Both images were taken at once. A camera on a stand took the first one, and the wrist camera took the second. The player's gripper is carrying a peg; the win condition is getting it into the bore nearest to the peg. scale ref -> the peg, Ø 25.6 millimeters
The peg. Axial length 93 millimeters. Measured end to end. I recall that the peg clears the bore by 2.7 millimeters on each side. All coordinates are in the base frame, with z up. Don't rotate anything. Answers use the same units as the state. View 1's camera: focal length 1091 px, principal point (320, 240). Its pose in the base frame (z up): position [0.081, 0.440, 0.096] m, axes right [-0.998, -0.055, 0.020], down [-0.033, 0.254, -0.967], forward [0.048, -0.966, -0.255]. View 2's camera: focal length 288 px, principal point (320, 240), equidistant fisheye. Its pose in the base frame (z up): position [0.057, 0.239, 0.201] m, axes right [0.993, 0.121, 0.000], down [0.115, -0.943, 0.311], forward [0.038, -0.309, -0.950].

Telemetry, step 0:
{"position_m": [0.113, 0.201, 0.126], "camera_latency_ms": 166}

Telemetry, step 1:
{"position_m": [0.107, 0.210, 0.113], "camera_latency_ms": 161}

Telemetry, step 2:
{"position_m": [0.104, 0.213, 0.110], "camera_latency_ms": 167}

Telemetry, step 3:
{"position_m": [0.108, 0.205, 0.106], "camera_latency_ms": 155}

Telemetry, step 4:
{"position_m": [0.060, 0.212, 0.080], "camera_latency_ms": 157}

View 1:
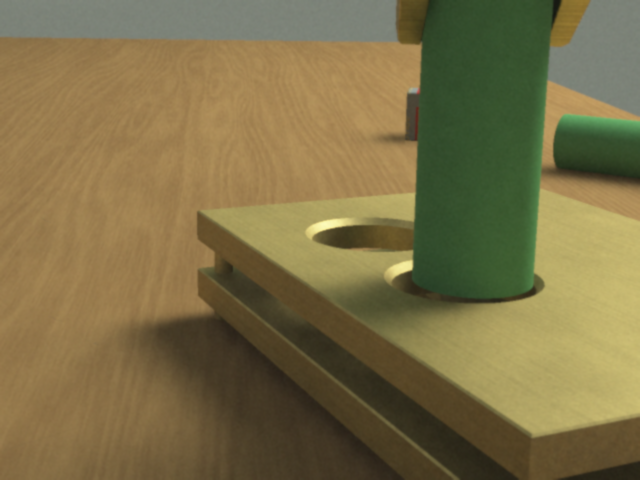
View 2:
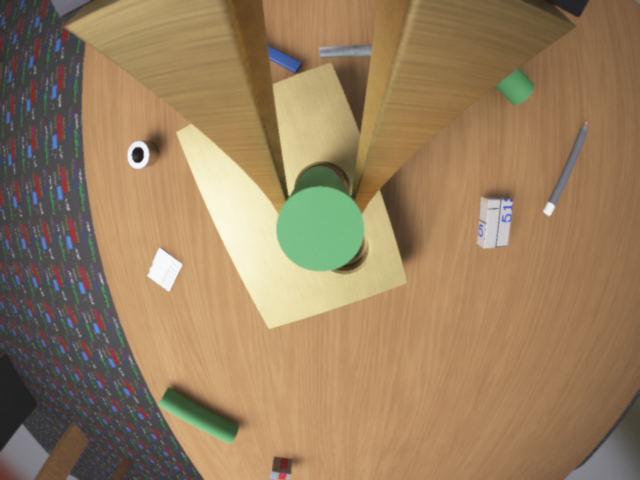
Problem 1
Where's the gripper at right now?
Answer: [0.060, 0.212, 0.080]

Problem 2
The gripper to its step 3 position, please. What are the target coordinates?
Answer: [0.108, 0.205, 0.106]

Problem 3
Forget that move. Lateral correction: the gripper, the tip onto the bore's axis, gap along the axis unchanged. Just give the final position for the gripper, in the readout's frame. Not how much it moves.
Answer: [0.062, 0.211, 0.080]

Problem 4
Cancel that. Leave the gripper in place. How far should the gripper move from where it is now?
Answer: [0.000, 0.000, 0.000]
